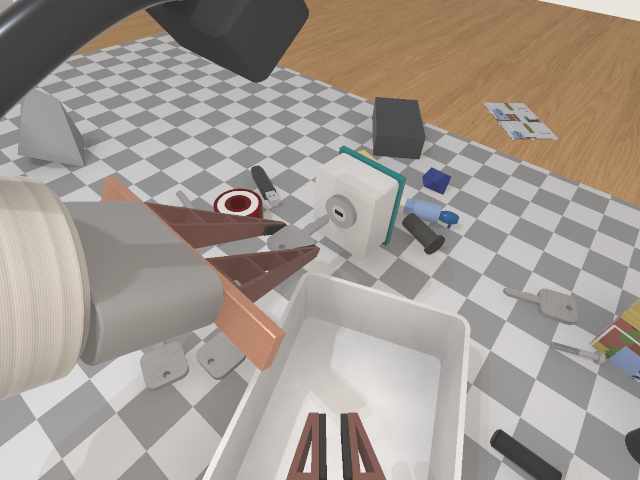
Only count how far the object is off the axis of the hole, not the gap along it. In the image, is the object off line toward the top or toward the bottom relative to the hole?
Toward the top
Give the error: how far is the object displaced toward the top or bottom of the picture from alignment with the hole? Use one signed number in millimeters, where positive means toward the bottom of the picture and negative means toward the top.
-2.6 mm
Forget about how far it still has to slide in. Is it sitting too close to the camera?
Yes
